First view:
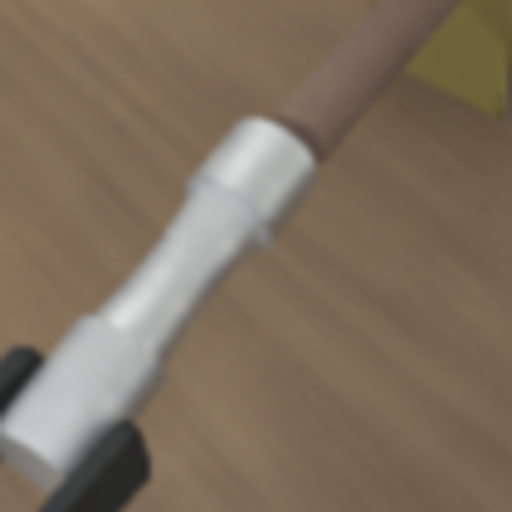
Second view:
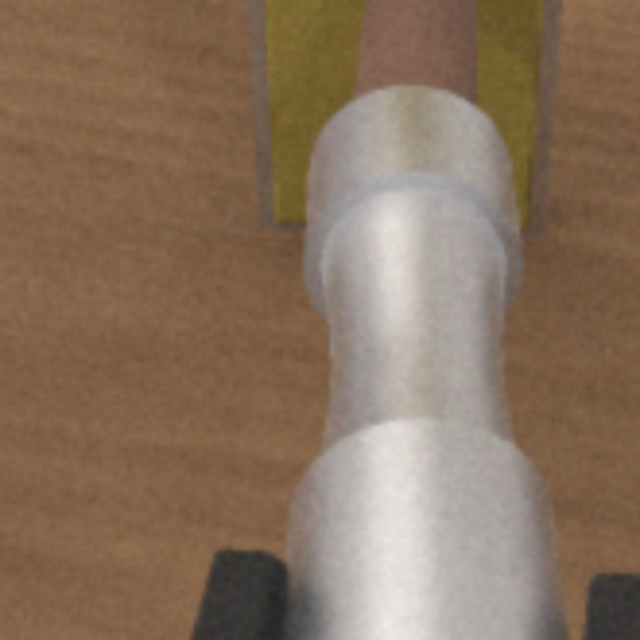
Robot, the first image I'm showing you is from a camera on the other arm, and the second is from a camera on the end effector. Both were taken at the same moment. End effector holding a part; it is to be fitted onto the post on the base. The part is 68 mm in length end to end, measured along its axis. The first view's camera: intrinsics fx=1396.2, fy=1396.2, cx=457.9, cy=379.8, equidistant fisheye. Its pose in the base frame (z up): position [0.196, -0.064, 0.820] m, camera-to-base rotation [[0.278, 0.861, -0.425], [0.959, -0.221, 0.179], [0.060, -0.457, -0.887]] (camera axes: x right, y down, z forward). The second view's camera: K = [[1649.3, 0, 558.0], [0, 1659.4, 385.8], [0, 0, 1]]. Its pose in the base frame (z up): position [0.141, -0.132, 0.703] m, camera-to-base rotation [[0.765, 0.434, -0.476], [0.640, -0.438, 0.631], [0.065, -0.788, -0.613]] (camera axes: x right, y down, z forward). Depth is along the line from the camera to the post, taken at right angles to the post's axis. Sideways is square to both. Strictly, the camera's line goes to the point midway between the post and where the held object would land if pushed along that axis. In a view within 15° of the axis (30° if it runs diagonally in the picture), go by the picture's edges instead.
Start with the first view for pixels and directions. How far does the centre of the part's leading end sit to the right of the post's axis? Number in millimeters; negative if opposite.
-1.1
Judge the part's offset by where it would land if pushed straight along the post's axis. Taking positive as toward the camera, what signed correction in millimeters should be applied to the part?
-2.6 mm
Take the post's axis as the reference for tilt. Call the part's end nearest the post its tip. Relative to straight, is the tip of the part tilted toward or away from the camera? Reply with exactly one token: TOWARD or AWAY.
AWAY
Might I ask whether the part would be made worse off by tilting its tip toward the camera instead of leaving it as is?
No
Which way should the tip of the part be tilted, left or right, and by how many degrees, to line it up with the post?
Right, 2 degrees
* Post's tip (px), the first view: (298, 140)
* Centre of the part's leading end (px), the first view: (276, 155)
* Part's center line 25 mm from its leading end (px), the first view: (192, 261)
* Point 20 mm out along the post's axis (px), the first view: (229, 221)
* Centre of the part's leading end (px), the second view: (410, 176)
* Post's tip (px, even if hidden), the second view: (412, 167)
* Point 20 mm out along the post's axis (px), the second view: (404, 296)
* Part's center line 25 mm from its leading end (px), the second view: (416, 345)
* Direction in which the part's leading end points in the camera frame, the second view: [-0.09, -0.60, 0.80]
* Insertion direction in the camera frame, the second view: [-0.04, -0.62, 0.79]
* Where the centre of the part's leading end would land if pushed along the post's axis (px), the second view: (413, 139)
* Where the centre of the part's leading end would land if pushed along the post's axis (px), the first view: (298, 130)
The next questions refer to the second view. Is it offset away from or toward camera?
Toward
